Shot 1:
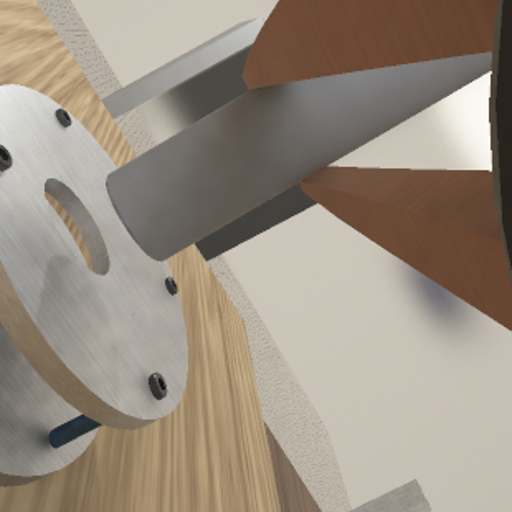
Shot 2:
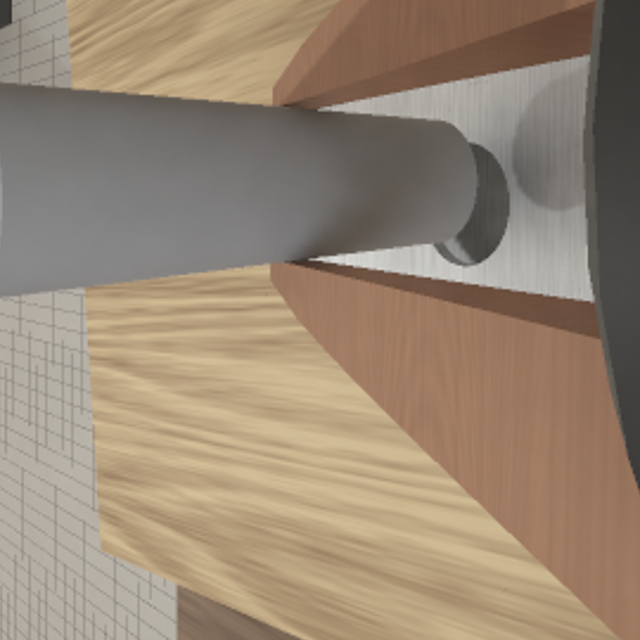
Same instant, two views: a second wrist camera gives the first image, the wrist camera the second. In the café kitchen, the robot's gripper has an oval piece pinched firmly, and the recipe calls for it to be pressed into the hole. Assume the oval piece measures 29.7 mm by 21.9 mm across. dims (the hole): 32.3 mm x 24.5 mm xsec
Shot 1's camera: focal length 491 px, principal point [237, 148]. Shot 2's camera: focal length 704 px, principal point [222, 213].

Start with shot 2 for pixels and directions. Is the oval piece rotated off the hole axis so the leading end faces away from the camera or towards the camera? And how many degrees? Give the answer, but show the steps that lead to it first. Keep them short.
If it were straight, the oval piece would be seen about 31° from end-on
It's seen about 31° from end-on
Its tail end leans 31 - 31 = 0°
Answer: 0°
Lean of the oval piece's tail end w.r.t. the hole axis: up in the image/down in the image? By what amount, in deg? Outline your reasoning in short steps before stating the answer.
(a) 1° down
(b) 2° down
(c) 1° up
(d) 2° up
Leading end at [437, 181]
50 mm back along its center line: [299, 184]
If it were straight, that would be at [302, 174]
The difference has a component of 9.6 px down in the image
At about 5.11 px/mm, that's 9.6 / 5.11 = 1.9 mm
Its tail end leans asin(1.9 / 50) = 2° that way, so its leading end points up in the image
Answer: b
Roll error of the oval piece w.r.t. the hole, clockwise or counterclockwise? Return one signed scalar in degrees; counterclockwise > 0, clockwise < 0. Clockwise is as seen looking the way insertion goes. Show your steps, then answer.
Across its leading end, its midline runs from [437, 126] to [437, 236]
Matched to the hole, that would run from [436, 126] to [439, 236]
So it's rolled about 2° clockwise
Answer: -2
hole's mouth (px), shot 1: [78, 226]
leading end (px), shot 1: [133, 219]
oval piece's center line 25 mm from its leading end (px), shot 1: [208, 175]
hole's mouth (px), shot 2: [463, 204]
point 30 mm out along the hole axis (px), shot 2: [398, 203]
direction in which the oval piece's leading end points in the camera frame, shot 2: [0.75, -0.04, 0.67]
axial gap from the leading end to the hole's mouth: 15.1 mm
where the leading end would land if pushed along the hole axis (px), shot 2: [469, 183]
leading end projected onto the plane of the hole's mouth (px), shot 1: [87, 244]
